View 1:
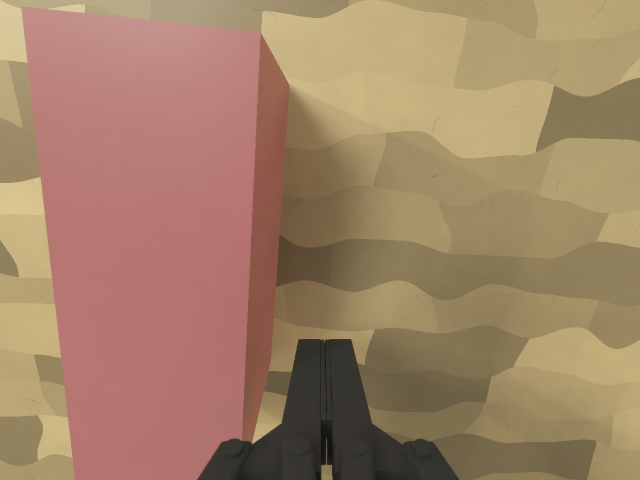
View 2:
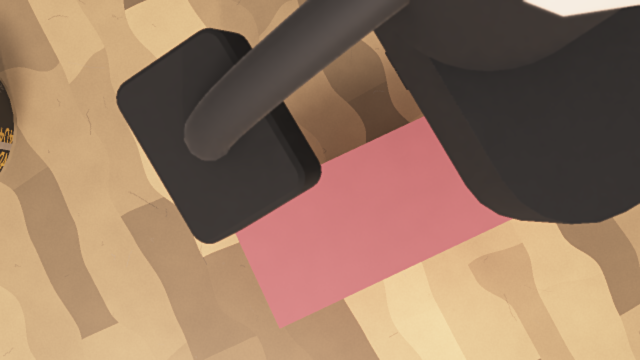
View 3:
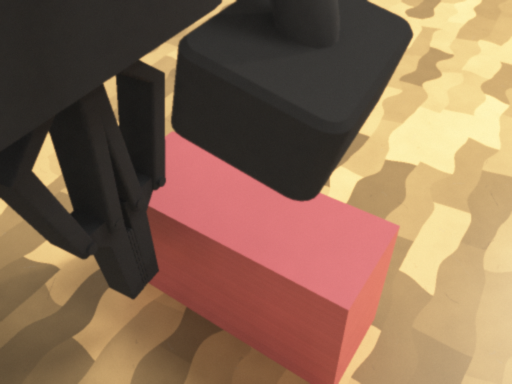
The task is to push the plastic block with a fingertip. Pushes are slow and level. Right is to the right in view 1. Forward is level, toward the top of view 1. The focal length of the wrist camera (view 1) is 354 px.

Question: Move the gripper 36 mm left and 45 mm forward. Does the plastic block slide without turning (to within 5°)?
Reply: No.

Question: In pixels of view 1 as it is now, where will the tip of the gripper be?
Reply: (219, 242)
